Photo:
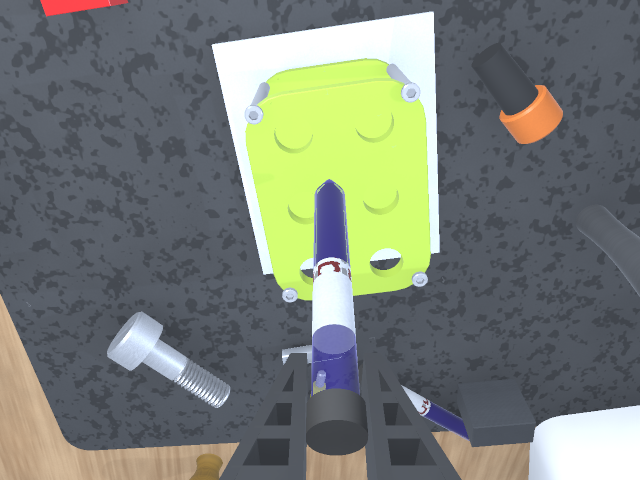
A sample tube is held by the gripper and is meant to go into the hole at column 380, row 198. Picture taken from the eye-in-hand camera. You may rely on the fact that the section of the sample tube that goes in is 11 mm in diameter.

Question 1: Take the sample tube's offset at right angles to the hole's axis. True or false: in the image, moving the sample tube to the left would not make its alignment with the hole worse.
False

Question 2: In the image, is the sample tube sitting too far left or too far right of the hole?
Left

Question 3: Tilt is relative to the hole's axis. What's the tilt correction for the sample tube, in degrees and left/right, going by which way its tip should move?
3° left

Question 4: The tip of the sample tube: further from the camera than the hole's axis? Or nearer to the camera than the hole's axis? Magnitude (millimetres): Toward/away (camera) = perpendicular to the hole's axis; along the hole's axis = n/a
15.7 mm nearer

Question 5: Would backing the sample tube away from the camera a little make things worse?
No

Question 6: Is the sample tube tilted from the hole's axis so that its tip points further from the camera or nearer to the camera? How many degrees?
8° nearer

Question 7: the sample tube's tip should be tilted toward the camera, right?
no
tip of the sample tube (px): (329, 182)
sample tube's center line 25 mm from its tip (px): (330, 219)
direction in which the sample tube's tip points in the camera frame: [0.00, -0.60, 0.80]
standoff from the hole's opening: 10.2 mm
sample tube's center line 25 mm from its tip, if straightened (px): (331, 210)
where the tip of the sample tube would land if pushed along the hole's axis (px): (328, 172)
